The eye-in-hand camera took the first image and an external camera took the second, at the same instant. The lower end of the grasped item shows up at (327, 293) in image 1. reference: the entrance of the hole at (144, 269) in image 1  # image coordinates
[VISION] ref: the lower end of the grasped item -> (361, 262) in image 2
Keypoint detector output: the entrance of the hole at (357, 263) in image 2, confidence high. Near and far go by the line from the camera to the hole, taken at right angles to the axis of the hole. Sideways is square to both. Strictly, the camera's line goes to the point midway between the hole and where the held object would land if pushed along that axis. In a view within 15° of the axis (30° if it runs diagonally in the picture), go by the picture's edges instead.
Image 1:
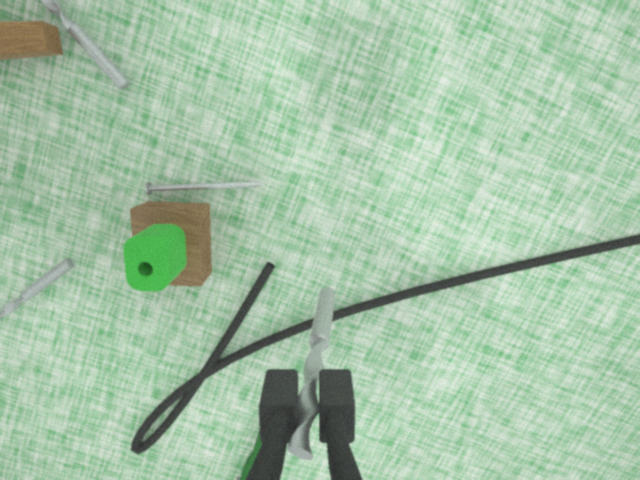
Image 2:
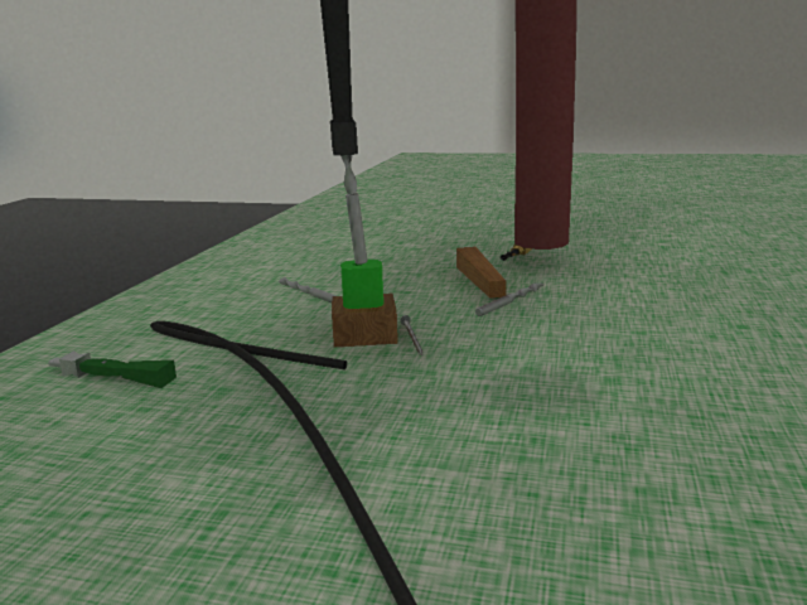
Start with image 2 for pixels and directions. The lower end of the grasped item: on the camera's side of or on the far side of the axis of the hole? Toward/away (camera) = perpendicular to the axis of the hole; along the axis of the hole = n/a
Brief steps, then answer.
Image 2: leading end at (361, 262), hole at (357, 263)
Image 1: leading end at (327, 293), hole at (144, 269)
Let g be the gap along the axis, d the offset away from image 2's camera, and s the offset to the right in image 2
s ≈ 2.4 mm
In image 2 it looks 0.4 mm out along the axis: 0.96 g + 0.27 d = 0.4
In image 1 it looks 60.6 mm across the axis (down is positive): -0.66 d - 0.75 s = 60.6
Solving: g = 27.0 mm, d = -94.5 mm
So: camera's side
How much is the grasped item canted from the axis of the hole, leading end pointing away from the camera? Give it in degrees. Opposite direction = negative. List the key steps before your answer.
If it were straight, the grasped item would be seen about 74° from end-on
It's seen about 80° from end-on
Its back end leans 80 - 74 = 6° away from the camera, so its leading end points towards the camera
So: -6
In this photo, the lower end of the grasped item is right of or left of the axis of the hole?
right
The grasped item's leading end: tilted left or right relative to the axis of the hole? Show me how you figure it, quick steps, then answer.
Leading end at (361, 262)
50 mm back along its center line: (349, 177)
If it were straight, that would be at (357, 177)
The difference has a component of 7.7 px left
At about 1.77 px/mm, that's 7.7 / 1.77 = 4.4 mm
Its back end leans asin(4.4 / 50) = 5° that way, so its leading end points right
So: right
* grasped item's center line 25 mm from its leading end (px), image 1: (322, 321)
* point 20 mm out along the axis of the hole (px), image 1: (127, 283)
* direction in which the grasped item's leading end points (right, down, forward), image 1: [0.09, -0.34, 0.94]
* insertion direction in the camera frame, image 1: [0.00, -0.26, 0.97]
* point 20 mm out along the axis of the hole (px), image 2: (356, 237)
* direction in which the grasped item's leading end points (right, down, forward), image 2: [0.12, 0.96, 0.24]
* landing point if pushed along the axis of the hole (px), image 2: (363, 307)
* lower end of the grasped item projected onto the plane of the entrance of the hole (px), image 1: (326, 273)
